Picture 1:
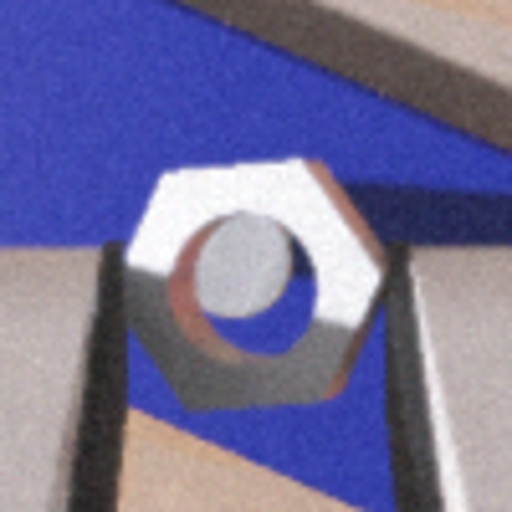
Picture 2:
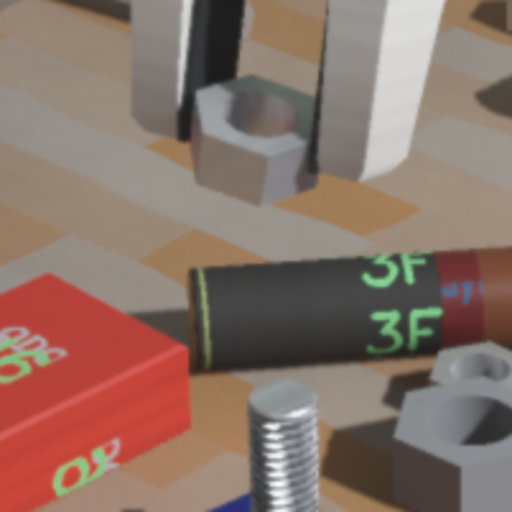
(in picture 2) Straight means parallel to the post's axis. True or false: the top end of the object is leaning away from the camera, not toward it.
False
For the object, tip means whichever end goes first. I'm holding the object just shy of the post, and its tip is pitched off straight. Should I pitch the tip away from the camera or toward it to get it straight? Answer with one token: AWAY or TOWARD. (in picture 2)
TOWARD
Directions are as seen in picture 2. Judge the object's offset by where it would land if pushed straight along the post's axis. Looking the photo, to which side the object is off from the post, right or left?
Left
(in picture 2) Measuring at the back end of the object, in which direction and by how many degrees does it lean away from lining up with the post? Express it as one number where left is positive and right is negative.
-8.3°
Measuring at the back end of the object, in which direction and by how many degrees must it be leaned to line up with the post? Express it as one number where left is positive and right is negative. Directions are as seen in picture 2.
+8.3°
